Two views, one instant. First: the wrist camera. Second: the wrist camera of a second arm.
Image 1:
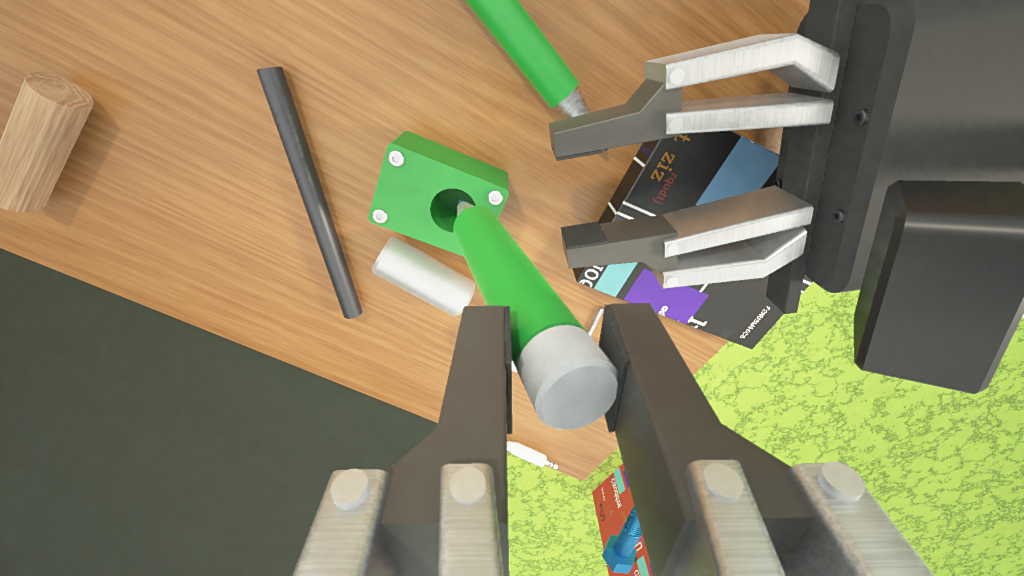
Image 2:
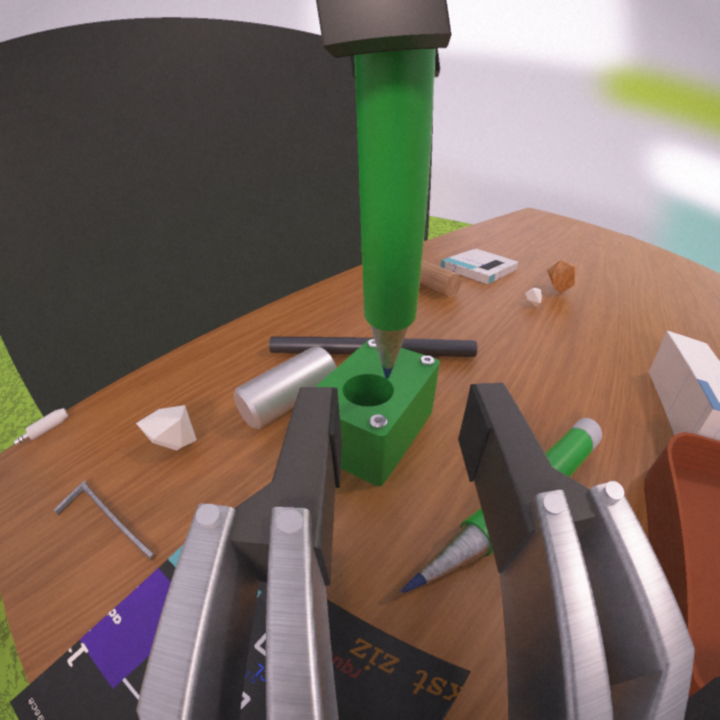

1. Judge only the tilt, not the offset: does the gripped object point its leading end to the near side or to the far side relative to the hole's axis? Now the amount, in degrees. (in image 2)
15° to the far side
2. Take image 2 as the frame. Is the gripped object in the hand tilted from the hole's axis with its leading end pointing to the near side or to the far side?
Far side
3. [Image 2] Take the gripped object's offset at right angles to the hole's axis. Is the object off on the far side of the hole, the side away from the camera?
No
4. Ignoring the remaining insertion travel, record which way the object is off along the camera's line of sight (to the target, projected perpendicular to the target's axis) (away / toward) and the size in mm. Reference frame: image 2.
Toward, 5.5 mm
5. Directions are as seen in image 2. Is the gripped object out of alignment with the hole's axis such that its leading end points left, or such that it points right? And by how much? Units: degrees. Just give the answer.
0°
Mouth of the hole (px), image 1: (453, 211)
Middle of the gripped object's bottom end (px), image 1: (459, 201)
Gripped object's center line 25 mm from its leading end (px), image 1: (470, 219)
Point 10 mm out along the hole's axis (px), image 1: (451, 218)
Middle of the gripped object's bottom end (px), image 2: (387, 377)
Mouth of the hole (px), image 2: (368, 389)
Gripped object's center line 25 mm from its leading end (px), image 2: (389, 333)
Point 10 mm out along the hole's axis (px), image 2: (368, 370)
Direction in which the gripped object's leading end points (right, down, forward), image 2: [0.03, 0.64, 0.77]
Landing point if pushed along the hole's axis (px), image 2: (386, 398)
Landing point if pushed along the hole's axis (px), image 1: (462, 194)
